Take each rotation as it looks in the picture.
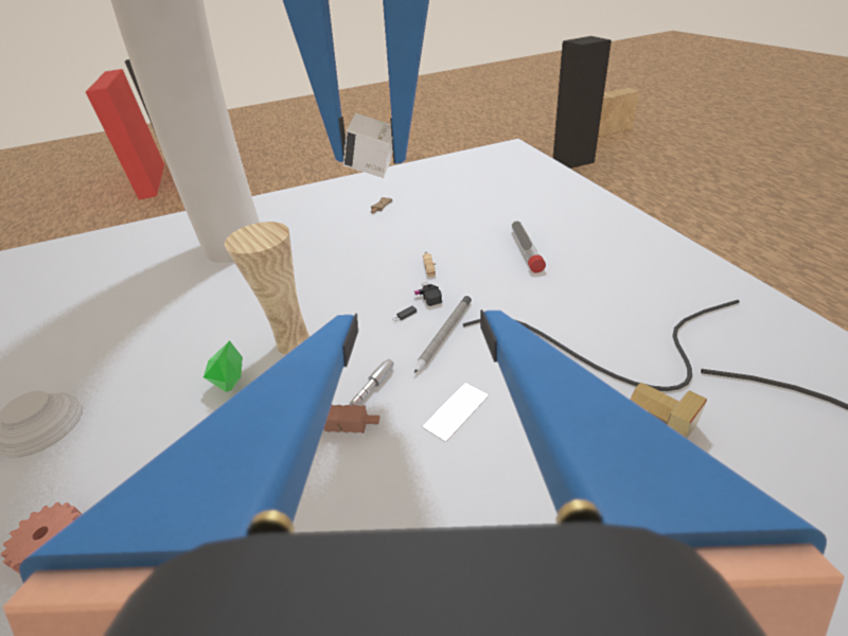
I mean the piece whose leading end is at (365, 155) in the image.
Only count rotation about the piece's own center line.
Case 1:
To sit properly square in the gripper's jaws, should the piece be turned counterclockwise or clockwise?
Counterclockwise
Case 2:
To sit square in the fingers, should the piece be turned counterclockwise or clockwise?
Counterclockwise
